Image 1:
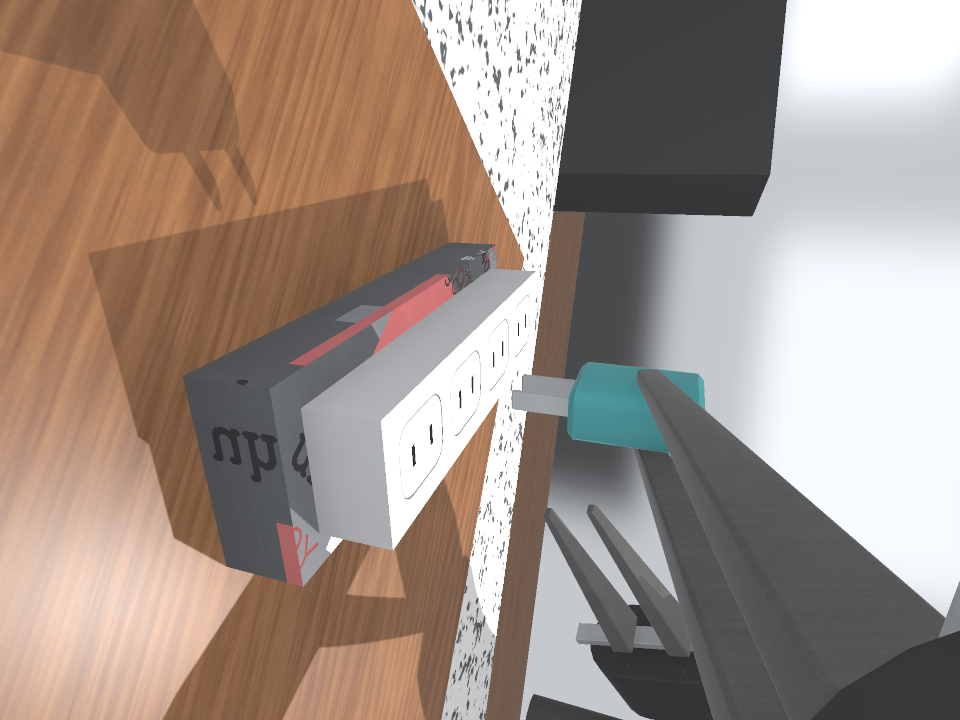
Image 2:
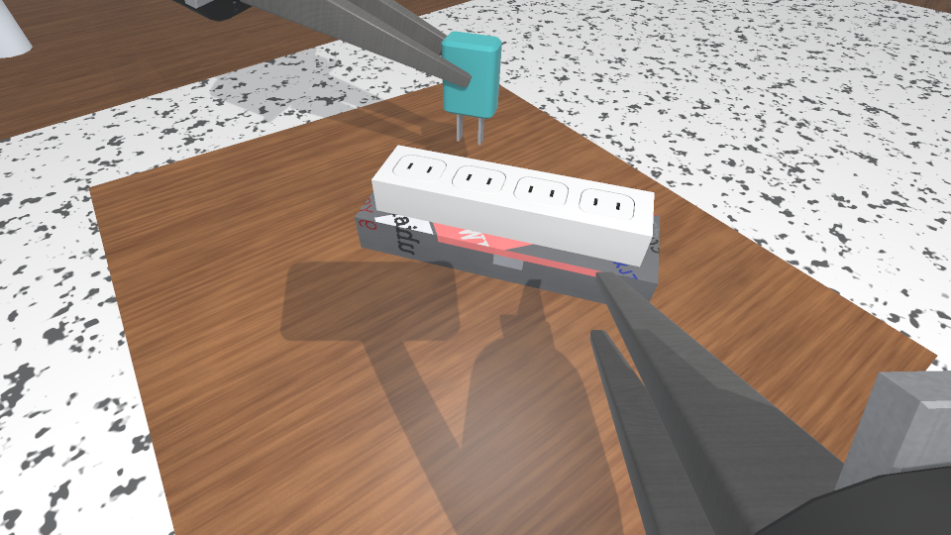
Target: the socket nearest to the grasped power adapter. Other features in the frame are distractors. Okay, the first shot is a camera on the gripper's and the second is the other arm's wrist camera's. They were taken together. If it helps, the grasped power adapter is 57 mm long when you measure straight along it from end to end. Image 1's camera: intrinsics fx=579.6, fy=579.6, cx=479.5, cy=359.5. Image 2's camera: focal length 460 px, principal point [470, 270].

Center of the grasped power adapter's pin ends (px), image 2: [470, 140]
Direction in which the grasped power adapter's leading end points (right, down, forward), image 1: [-0.95, -0.11, 0.30]
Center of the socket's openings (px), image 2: [479, 179]
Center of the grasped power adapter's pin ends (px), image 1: [517, 391]
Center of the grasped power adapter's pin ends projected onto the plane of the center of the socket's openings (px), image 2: [469, 170]
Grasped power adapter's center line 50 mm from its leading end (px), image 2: [471, 52]
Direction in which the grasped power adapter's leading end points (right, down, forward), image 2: [-0.02, 0.68, 0.73]
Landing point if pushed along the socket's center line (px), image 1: [457, 383]
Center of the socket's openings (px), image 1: [466, 391]
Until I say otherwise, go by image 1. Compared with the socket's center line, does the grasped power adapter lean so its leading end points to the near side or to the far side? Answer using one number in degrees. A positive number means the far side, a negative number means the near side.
0.0
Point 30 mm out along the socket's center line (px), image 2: [480, 134]
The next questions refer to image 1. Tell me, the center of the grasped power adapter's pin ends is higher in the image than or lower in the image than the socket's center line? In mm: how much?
Higher, 2 mm
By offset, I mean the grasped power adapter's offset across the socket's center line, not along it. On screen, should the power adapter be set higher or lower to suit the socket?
lower
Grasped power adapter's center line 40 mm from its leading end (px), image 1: [643, 406]
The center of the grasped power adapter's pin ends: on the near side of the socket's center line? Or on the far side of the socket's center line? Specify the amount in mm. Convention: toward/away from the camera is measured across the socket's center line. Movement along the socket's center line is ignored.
Near side, 10 mm
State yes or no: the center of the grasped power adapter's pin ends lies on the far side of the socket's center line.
No
